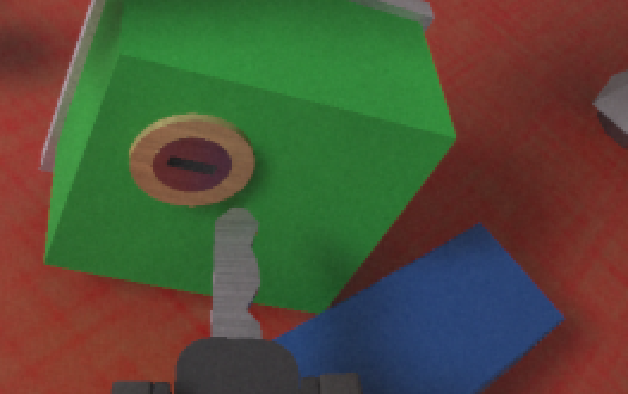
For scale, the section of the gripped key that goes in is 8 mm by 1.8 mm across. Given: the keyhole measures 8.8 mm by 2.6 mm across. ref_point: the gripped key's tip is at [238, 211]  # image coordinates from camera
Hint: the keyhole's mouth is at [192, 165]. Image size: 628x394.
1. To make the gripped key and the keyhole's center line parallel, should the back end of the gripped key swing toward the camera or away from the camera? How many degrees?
toward, 0.6 degrees
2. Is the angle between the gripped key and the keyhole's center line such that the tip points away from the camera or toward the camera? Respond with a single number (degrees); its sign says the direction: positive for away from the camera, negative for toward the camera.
-0.6
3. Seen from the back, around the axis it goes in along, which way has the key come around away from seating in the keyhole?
Counterclockwise
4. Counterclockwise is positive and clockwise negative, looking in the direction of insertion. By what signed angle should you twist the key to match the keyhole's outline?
-16.8°
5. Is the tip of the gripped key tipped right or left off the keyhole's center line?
right
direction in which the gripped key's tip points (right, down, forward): [0.03, -0.73, 0.68]
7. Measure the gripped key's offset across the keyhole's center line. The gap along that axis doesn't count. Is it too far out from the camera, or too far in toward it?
Too far out from the camera, 1 mm.
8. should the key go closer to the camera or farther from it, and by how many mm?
closer to the camera, 1 mm
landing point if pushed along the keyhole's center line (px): [235, 169]
